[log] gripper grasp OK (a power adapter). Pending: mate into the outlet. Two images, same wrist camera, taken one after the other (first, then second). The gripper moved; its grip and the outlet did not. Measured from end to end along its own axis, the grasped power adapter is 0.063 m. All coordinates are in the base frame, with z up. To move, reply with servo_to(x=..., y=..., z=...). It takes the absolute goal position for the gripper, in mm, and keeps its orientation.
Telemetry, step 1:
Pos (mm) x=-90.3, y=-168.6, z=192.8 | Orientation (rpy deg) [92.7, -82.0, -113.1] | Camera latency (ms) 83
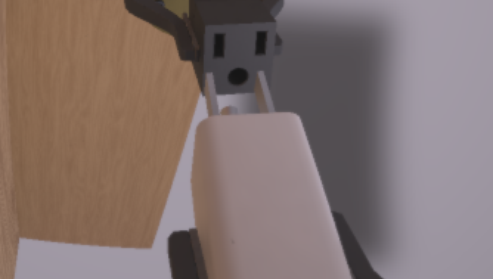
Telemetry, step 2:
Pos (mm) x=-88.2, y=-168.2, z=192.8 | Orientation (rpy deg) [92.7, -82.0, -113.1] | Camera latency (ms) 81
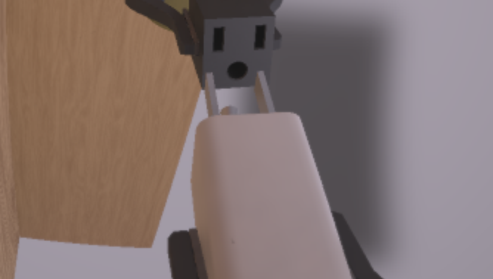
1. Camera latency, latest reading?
81 ms
